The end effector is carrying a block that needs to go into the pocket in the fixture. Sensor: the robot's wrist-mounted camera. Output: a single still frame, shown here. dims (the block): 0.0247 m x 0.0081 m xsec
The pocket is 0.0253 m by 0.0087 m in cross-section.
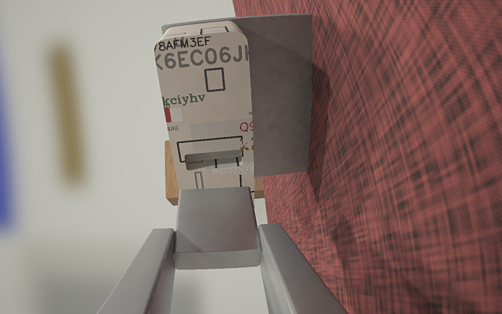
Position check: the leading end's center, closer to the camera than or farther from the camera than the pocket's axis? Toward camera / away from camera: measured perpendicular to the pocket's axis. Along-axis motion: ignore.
closer
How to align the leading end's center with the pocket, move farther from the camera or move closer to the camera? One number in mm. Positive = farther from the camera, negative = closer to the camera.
4.5
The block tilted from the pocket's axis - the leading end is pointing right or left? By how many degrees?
0°
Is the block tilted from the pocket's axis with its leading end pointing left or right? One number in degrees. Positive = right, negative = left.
0
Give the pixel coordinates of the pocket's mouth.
(213,160)
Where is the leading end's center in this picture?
(215,196)
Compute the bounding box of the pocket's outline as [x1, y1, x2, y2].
[183, 149, 242, 170]
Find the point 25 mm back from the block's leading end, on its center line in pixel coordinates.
(217,251)
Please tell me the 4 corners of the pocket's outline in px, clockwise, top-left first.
(183,154), (241,149), (242,165), (186,170)
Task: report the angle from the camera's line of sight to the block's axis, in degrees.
40°
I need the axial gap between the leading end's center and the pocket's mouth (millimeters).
30.7 mm
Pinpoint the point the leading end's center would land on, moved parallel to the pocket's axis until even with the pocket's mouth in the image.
(213,151)
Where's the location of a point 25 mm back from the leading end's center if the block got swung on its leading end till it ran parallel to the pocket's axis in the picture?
(217,251)
